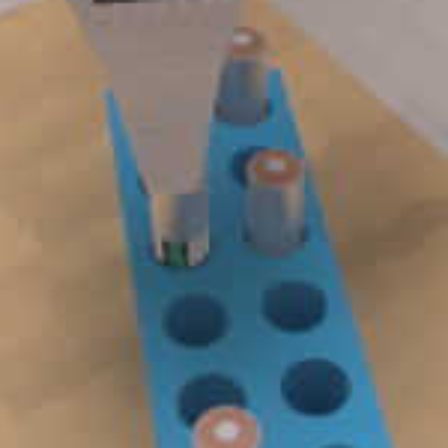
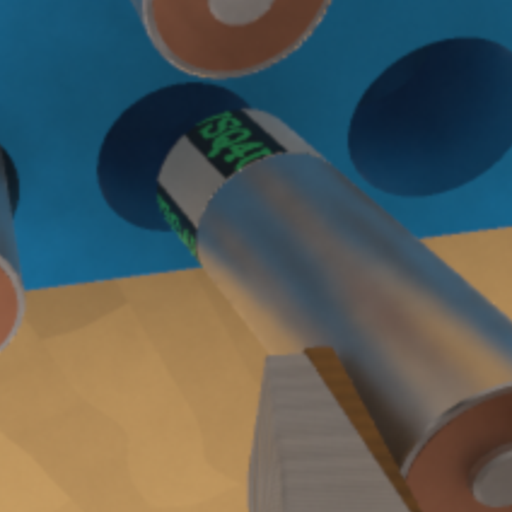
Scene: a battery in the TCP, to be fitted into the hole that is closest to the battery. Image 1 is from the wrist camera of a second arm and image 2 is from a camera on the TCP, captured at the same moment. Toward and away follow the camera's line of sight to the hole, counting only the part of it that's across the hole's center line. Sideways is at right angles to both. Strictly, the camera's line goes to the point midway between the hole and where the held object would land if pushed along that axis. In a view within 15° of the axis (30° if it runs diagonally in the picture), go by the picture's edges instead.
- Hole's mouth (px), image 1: (181, 246)
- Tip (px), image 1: (181, 245)
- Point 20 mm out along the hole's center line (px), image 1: (178, 194)
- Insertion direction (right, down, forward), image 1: [0.00, 0.70, 0.72]
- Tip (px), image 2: (225, 175)
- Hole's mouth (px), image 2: (178, 159)
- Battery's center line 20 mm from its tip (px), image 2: (310, 264)
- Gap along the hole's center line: 4.6 mm
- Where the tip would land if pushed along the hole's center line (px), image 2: (216, 157)
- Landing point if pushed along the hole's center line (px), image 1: (182, 257)

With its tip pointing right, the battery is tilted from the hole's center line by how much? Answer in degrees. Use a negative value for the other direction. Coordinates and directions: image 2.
-7.8

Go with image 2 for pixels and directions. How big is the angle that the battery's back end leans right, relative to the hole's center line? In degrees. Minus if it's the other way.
7.8

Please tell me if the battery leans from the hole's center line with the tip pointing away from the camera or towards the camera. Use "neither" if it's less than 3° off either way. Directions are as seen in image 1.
Away

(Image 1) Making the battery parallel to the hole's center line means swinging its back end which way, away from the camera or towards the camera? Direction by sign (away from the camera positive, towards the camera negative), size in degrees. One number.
8.5
